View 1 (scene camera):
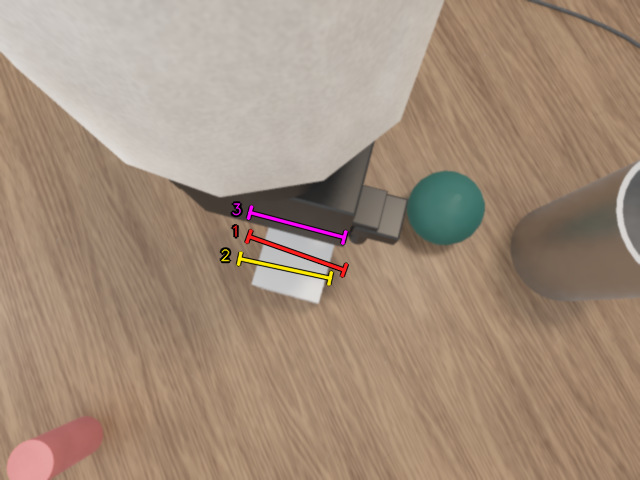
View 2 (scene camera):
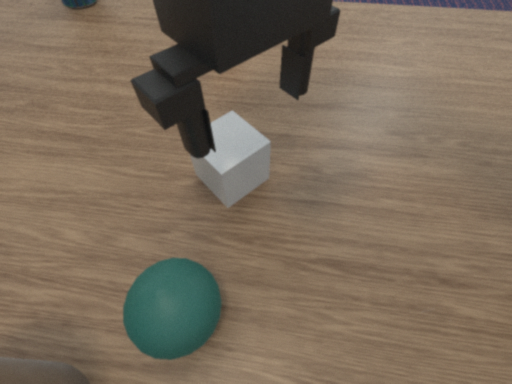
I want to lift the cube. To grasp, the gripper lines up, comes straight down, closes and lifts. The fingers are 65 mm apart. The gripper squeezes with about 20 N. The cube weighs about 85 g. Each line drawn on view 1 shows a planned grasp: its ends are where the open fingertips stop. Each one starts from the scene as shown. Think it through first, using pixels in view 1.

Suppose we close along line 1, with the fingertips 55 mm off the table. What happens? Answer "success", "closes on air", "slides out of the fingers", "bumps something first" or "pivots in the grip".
Open fingertips: (248, 236) and (344, 270)
Way in: clear.
Between the pads: nothing. They close 10 mm short of it.
Answer: closes on air

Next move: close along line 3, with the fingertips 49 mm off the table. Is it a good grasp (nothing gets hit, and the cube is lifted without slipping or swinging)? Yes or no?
Open fingertips: (250, 212) and (344, 237)
Way in: clear.
Between the pads: nothing. They close 4 mm short of it.
Answer: No
